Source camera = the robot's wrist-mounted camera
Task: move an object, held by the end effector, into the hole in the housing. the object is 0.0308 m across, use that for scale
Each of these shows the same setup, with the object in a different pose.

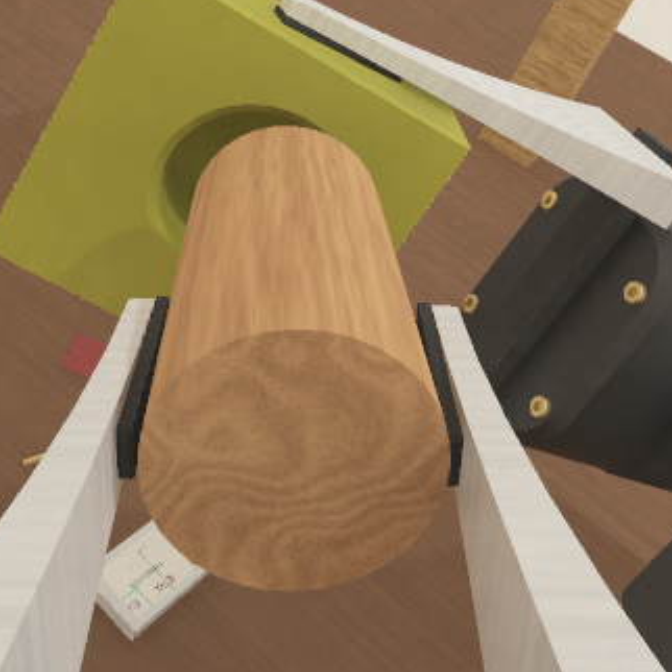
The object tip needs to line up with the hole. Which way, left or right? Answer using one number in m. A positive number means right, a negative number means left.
-0.0058

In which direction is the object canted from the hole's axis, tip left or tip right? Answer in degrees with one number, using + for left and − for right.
2

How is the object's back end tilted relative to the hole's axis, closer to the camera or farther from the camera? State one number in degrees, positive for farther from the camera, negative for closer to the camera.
-2

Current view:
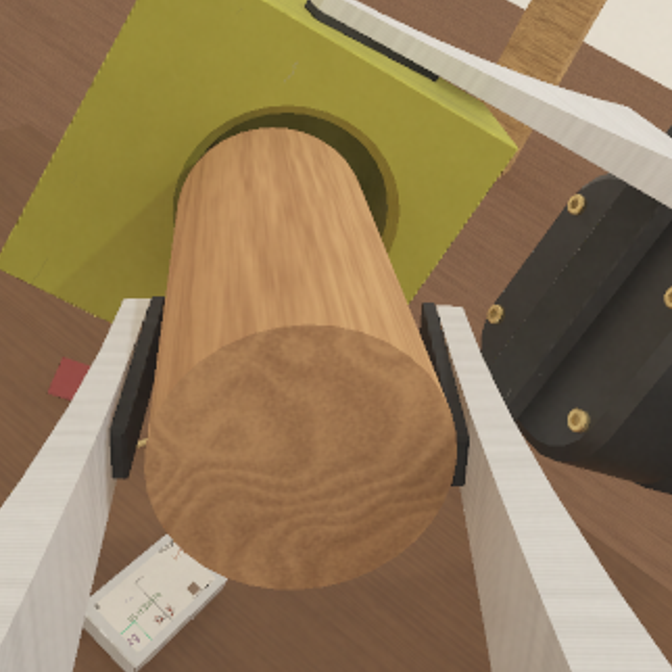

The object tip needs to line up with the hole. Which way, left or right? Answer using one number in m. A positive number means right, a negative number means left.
0.0025

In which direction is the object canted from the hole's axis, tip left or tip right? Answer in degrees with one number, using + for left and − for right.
3

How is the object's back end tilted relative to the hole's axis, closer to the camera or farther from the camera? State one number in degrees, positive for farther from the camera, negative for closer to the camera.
-1

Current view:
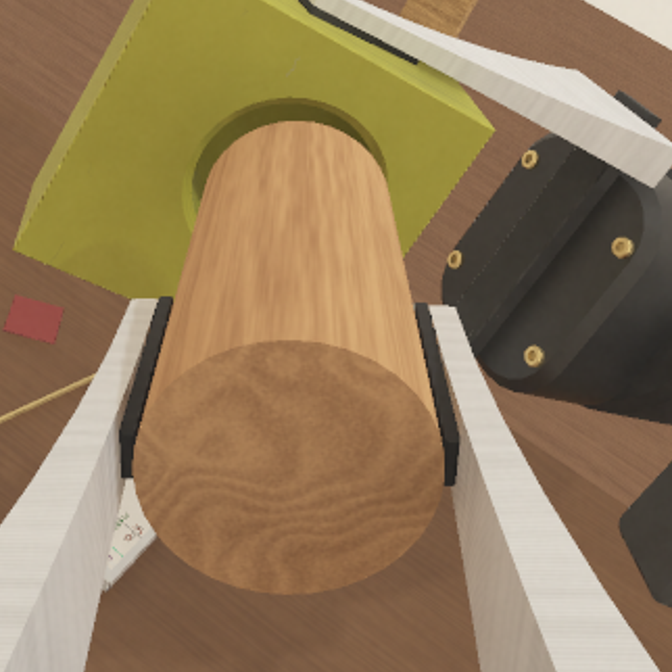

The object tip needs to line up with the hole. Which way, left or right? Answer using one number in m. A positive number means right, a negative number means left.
-0.0010

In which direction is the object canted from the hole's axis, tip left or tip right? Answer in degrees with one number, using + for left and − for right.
-6

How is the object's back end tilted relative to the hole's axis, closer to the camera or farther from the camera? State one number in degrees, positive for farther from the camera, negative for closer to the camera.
-6

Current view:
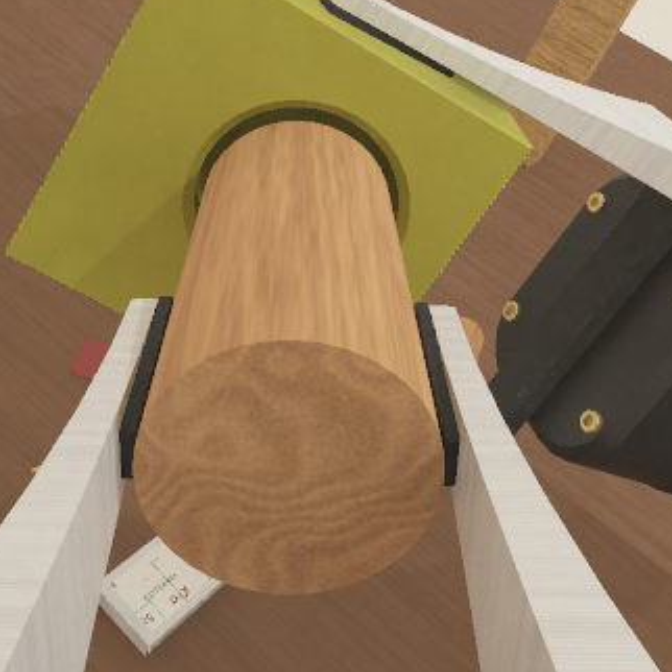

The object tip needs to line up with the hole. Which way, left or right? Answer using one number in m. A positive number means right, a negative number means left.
0.0000

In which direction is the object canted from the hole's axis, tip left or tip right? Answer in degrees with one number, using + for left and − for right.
0

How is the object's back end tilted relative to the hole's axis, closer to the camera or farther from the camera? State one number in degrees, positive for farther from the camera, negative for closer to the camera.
0

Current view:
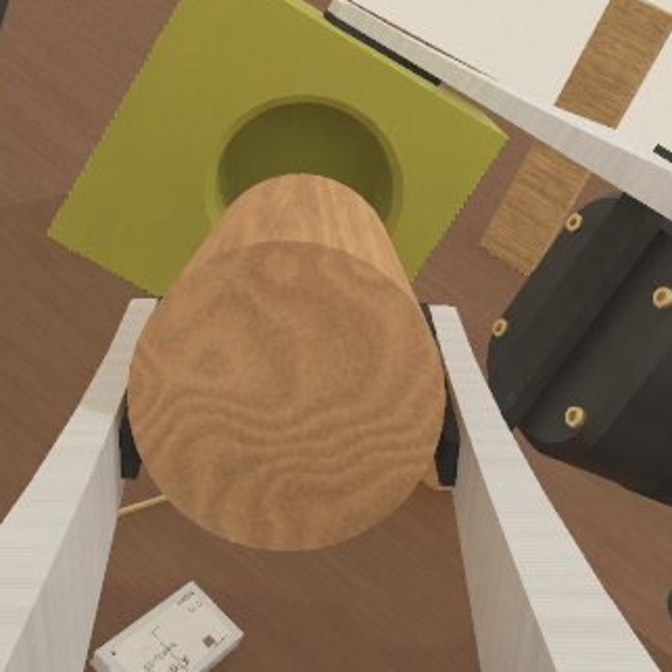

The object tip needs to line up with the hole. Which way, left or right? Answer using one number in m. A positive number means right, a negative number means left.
0.0006

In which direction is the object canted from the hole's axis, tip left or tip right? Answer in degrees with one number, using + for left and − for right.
-1

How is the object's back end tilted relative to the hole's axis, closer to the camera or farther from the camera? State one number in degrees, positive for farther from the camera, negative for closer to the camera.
-9
